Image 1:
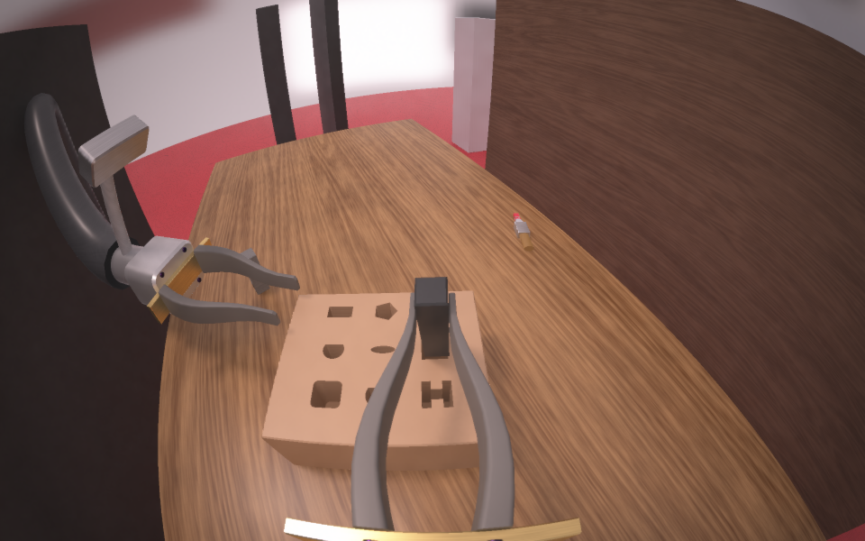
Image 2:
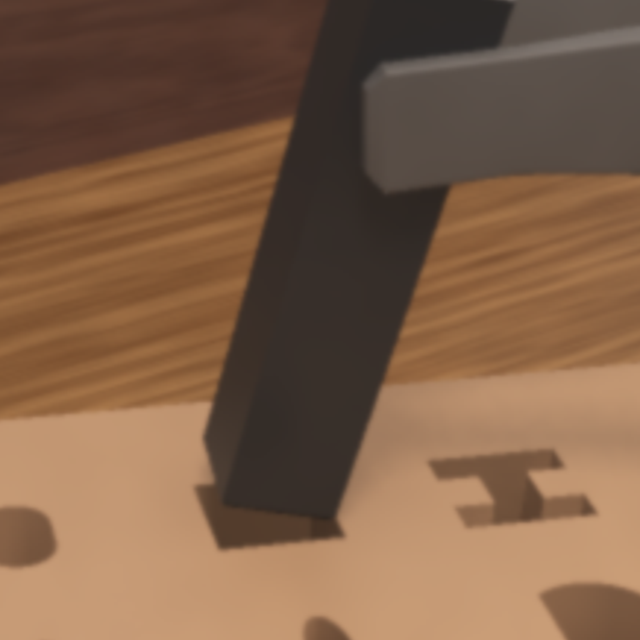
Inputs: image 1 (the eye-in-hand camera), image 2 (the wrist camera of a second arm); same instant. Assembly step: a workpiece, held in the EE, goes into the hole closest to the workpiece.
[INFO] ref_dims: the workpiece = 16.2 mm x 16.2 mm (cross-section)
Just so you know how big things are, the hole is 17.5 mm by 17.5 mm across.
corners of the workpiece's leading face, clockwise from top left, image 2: (208, 449), (305, 463), (325, 519), (225, 506)

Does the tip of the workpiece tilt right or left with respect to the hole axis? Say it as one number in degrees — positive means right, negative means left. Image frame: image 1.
2.8

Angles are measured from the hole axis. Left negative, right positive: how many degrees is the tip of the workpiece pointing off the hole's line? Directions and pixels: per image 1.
2.8°
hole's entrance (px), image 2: (268, 511)
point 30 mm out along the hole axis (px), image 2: (275, 303)
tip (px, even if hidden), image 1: (436, 345)

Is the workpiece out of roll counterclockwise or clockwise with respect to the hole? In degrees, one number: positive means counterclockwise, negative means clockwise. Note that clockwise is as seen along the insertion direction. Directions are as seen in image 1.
-2.5

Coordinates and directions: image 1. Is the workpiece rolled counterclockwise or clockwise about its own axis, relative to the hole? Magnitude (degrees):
clockwise, 2.5 deg

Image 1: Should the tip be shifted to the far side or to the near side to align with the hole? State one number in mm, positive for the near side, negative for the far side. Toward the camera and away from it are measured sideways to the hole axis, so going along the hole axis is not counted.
0.1
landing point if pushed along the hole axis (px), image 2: (265, 504)

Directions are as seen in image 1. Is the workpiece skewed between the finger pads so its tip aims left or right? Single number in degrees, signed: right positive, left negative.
2.9
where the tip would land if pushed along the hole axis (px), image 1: (436, 348)
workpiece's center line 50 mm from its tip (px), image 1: (433, 310)
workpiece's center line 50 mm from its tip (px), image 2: (377, 130)
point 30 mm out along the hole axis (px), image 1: (434, 320)

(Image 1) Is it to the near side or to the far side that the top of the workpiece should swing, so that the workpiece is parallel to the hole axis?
far side

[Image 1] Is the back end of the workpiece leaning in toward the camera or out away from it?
toward
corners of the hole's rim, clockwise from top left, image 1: (421, 338), (446, 337), (448, 358), (421, 359)

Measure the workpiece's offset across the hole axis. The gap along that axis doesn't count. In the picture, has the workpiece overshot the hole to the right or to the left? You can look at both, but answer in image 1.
It has overshot to the right.
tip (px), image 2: (266, 484)
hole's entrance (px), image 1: (434, 348)

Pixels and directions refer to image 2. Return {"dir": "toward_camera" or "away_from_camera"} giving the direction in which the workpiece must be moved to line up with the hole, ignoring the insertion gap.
{"dir": "toward_camera"}
